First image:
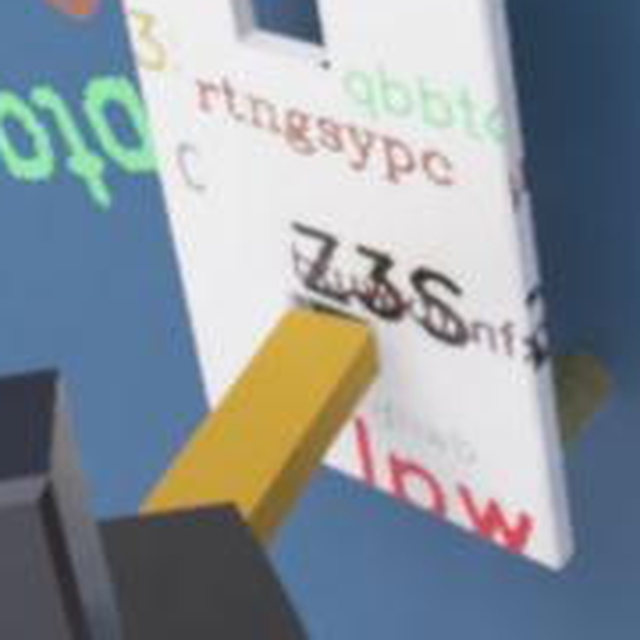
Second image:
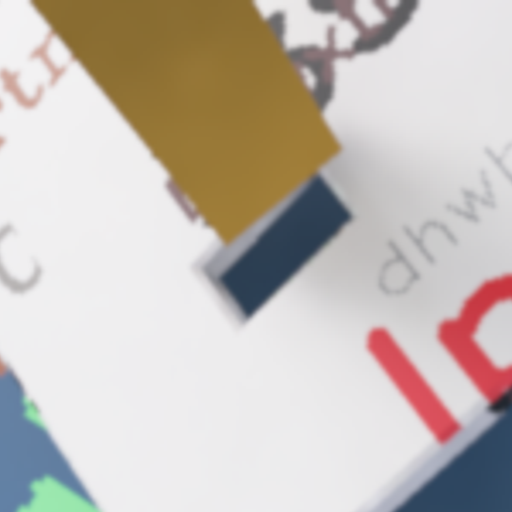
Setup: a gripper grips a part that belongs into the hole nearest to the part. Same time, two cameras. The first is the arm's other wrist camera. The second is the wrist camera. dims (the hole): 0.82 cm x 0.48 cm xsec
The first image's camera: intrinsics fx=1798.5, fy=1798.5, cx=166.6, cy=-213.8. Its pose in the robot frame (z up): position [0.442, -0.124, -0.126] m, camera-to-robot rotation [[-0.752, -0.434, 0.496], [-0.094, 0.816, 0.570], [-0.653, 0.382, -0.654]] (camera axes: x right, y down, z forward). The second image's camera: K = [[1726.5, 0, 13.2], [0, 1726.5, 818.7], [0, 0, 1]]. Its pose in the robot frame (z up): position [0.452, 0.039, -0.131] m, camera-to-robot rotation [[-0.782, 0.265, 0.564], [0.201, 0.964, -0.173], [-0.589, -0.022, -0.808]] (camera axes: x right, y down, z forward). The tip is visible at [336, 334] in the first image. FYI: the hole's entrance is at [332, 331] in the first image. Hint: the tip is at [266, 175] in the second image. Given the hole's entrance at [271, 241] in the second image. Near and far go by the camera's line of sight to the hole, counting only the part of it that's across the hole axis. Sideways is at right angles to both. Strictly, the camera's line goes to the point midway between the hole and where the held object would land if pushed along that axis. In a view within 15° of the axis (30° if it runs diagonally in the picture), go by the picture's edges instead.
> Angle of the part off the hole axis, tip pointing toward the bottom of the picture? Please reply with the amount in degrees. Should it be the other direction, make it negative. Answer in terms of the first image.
-8
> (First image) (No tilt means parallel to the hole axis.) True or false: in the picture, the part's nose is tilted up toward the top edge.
True
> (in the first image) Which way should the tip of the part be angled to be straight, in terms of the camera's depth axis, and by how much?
Toward the camera, 7°
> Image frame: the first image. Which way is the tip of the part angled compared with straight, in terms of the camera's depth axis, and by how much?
Away from the camera, 7°
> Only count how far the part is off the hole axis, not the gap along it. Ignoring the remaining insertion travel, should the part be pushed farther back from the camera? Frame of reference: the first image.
Yes.
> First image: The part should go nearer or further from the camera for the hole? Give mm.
Further, 2.9 mm.
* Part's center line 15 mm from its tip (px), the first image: [249, 462]
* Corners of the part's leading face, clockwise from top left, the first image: [290, 303], [376, 322], [383, 366], [298, 345]
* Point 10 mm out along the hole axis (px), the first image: [256, 405]
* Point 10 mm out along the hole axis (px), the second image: [177, 182]
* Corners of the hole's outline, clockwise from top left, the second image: [303, 154], [351, 214], [239, 326], [196, 266]
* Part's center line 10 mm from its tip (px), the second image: [198, 79]
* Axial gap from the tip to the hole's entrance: 1.9 mm
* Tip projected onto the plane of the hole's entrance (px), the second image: [282, 186]
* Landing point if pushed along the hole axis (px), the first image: [350, 320]
